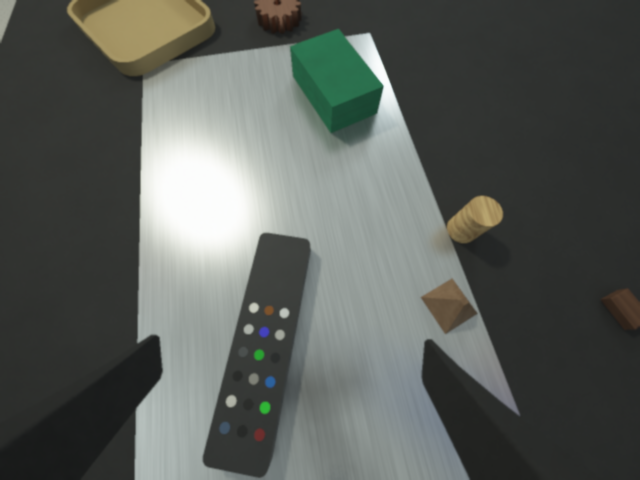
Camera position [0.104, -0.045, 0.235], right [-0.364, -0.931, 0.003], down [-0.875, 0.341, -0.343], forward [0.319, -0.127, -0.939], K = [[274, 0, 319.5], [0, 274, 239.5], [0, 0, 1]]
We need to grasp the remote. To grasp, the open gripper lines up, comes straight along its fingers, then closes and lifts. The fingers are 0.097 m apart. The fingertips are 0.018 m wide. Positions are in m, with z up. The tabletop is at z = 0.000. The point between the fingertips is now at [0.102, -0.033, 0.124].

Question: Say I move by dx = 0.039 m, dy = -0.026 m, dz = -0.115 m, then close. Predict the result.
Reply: A finger hits the remote on the way in.

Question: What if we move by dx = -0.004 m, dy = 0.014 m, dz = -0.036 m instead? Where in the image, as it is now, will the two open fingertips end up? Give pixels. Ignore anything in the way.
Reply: [174, 370] and [375, 374]

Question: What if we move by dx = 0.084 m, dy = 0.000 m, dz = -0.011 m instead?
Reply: [143, 186] and [335, 189]

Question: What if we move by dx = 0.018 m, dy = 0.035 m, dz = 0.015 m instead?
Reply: [18, 341] and [316, 347]

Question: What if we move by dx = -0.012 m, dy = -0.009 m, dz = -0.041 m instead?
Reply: [226, 367] and [420, 371]

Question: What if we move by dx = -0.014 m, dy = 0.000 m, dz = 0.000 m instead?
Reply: [167, 394] and [441, 399]

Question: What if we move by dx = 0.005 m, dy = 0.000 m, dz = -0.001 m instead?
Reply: [160, 341] and [415, 346]

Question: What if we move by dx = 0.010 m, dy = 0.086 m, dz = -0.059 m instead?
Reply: [57, 392] and [235, 395]
